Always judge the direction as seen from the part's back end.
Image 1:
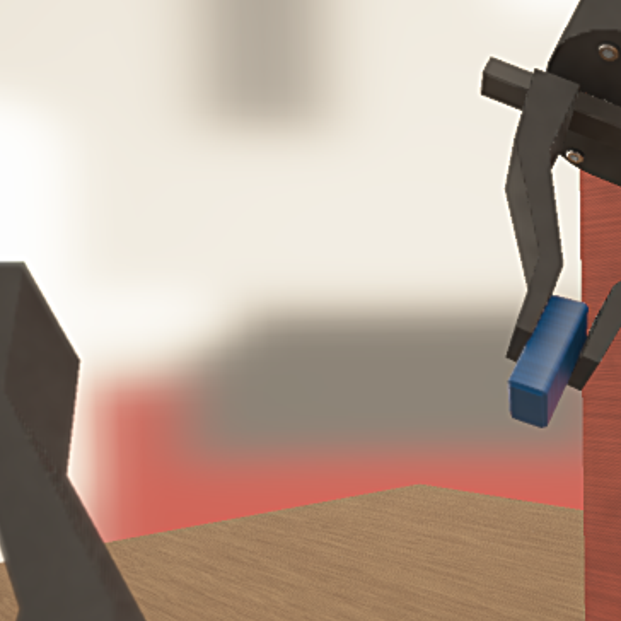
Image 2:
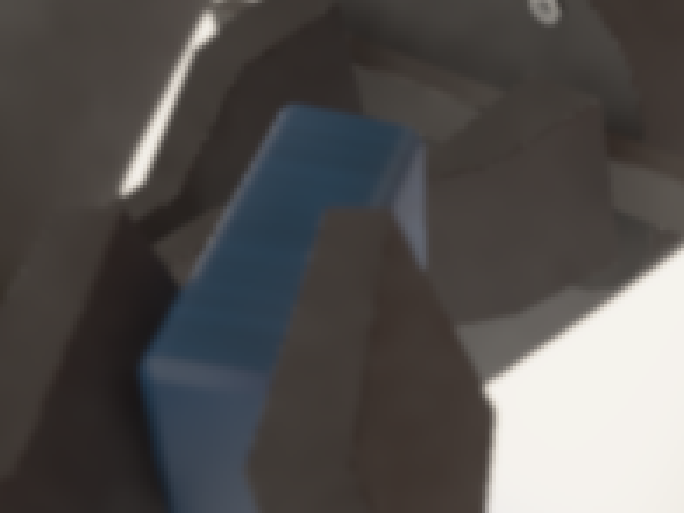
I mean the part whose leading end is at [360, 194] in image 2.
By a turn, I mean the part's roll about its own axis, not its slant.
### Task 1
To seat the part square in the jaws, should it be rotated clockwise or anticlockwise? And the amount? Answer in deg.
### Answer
anticlockwise, 14 degrees
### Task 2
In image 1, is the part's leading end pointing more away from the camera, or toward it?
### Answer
toward
